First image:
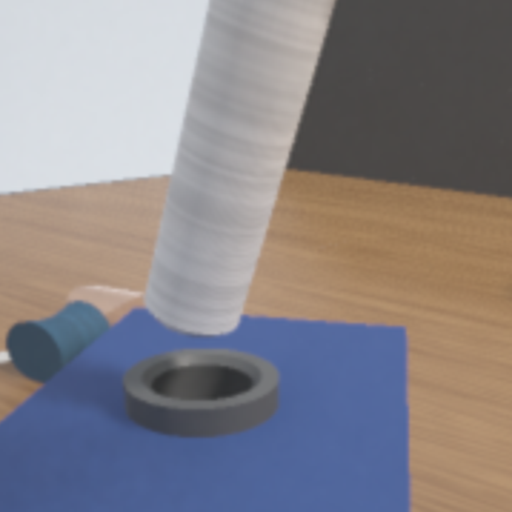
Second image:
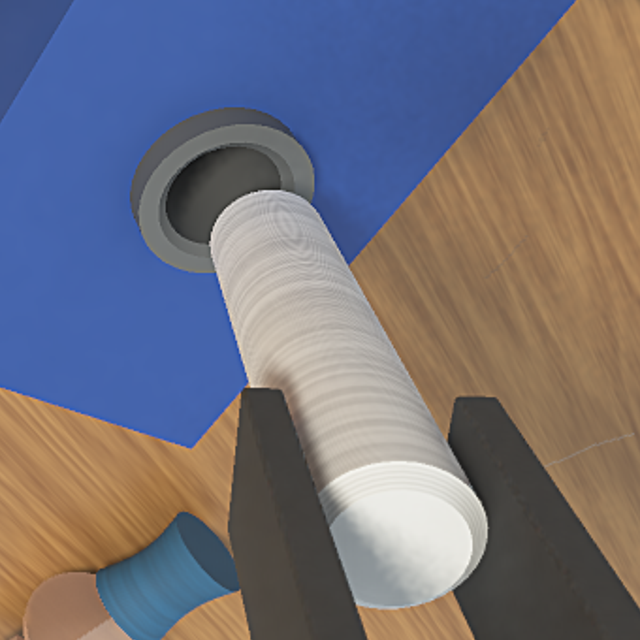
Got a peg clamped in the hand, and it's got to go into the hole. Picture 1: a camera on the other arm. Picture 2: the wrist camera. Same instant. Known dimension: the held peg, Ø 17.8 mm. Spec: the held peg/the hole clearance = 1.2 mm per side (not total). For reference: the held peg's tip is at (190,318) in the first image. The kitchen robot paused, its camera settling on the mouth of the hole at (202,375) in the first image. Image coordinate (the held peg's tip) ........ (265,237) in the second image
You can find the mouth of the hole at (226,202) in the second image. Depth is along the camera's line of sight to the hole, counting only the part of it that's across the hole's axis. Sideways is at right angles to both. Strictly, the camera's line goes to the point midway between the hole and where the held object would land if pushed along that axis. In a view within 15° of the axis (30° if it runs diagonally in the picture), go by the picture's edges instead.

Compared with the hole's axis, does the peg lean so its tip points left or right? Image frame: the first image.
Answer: left
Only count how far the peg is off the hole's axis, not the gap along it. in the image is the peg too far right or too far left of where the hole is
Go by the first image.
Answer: too far left
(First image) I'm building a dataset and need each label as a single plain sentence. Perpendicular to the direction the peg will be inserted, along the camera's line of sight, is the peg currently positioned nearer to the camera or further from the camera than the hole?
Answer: It is positioned nearer to the camera.
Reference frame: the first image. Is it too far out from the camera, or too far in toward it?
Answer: Too far in toward the camera, 1.5 mm.
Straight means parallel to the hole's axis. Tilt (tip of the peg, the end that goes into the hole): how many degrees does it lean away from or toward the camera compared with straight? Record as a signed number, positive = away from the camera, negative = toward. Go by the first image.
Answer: 10°
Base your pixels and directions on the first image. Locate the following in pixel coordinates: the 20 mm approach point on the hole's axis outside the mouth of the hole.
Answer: (199,276)
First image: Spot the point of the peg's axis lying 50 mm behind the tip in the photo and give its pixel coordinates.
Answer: (262,36)
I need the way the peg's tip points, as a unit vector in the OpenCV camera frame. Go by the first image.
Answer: [-0.32, 0.81, 0.50]
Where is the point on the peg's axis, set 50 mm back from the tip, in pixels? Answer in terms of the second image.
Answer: (329,390)
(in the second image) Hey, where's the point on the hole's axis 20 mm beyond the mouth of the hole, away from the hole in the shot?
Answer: (266,271)
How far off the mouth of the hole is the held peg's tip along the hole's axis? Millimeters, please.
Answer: 12.5 mm
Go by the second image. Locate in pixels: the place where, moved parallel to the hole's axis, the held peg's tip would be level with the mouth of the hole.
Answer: (240,195)
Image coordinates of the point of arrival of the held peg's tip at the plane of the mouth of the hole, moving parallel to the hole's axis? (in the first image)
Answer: (192,379)
